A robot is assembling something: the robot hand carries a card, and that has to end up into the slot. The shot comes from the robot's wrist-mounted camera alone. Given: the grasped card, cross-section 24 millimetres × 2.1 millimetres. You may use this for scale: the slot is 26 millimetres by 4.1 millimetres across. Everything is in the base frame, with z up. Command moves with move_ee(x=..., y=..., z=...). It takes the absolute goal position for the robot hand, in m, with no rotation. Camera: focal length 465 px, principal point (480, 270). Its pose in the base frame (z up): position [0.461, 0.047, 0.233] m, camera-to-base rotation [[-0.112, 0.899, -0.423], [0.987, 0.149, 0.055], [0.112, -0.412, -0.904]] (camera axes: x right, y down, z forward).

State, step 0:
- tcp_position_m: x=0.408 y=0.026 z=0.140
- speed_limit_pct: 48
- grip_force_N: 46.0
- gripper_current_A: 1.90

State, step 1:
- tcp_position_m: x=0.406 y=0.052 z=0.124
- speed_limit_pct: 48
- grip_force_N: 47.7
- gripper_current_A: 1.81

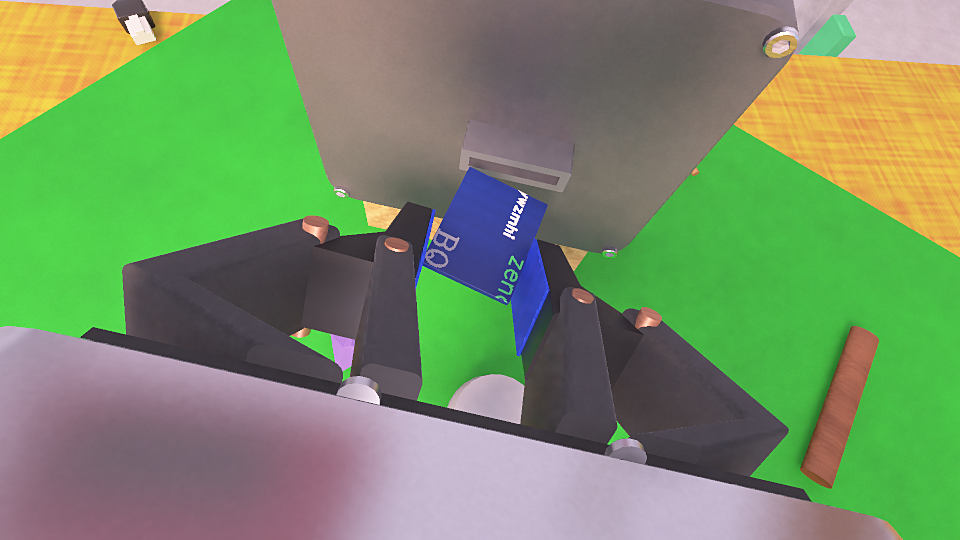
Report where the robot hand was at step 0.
x=0.408 y=0.026 z=0.140
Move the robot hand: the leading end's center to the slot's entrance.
move_ee(x=0.400, y=0.053, z=0.123)
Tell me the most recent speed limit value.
48%
